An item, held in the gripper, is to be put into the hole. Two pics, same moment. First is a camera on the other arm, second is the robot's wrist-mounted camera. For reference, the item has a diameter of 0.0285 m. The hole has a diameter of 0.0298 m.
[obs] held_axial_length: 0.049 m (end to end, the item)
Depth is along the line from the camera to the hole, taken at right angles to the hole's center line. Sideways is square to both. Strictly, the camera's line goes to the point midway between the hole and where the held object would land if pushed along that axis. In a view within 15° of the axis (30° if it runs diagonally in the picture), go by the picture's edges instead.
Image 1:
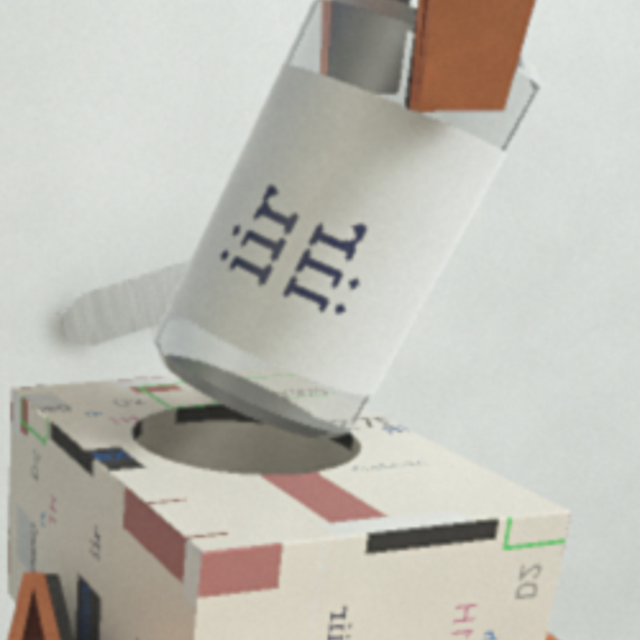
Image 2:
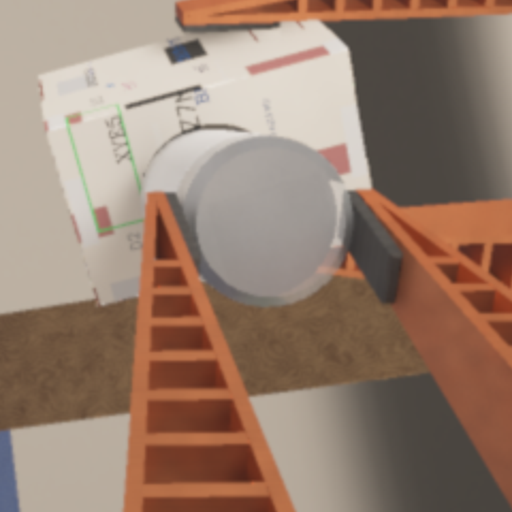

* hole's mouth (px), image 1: [244, 437]
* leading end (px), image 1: [245, 395]
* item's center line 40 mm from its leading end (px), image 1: [395, 101]
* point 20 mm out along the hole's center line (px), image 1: [258, 287]
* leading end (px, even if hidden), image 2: [206, 196]
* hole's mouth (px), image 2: [211, 186]
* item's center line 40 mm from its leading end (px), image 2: [256, 216]
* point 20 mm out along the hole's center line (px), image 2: [231, 230]
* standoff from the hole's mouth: 0.52 cm
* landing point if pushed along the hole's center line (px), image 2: [201, 185]
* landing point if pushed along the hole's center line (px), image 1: [242, 432]
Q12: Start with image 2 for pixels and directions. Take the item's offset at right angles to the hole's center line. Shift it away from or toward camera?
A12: Away
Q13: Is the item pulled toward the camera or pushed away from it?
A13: pulled
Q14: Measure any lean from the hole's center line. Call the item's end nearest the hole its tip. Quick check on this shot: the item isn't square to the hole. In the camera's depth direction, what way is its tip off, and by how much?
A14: Away from the camera, 20°
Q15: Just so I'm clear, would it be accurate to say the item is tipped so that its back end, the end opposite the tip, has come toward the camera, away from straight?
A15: Yes
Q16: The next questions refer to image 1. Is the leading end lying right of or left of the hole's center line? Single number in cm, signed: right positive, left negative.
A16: -0.03
